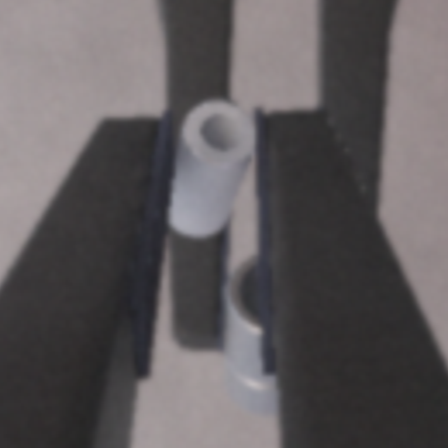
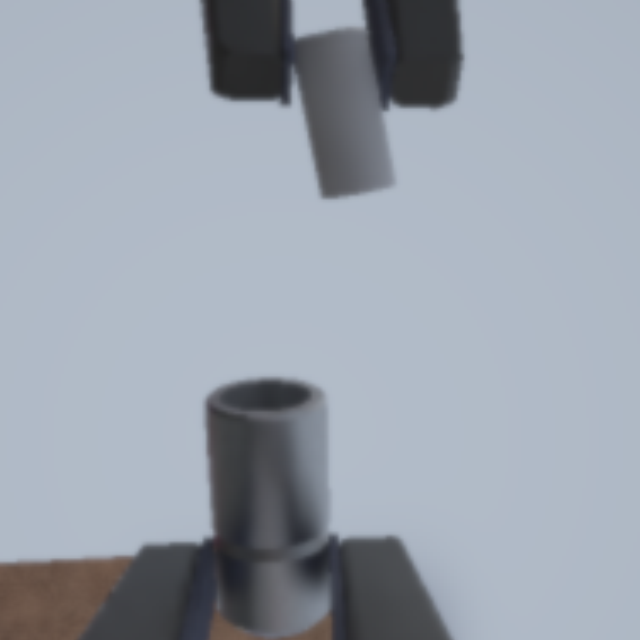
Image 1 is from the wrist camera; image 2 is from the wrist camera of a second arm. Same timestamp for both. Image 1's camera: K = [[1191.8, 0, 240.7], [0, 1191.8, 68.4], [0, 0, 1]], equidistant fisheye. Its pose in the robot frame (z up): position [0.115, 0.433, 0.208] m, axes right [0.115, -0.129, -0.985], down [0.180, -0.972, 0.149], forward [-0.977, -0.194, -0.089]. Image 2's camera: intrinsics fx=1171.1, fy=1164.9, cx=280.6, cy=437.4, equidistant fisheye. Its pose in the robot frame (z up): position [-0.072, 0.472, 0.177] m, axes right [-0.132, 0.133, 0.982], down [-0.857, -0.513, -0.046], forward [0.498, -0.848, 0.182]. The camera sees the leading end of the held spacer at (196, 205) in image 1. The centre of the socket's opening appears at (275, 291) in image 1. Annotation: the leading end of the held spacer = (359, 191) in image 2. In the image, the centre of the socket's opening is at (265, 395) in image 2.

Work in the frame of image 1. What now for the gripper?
Tilt the held spacer's rear end 10° left and 6° to the far side, pivoting on its tip. Shift the held spacer 9.2 mm right and 1.4 mm to the far side. Then slide it straight in.
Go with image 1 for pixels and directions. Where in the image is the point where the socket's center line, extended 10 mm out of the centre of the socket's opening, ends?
(280, 245)
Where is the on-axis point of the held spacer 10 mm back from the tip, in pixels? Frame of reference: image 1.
(212, 157)
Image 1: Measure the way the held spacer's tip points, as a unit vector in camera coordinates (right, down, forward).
[-0.19, 0.56, 0.81]
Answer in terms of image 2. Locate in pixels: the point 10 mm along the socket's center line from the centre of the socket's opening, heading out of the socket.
(261, 293)
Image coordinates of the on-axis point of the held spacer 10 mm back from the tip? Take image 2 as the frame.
(337, 84)
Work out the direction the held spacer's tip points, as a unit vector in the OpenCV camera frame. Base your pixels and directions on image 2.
[0.20, 0.95, 0.25]
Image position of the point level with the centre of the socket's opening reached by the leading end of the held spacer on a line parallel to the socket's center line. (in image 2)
(362, 388)
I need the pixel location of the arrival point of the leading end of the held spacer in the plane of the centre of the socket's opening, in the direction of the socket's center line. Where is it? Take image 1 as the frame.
(196, 297)
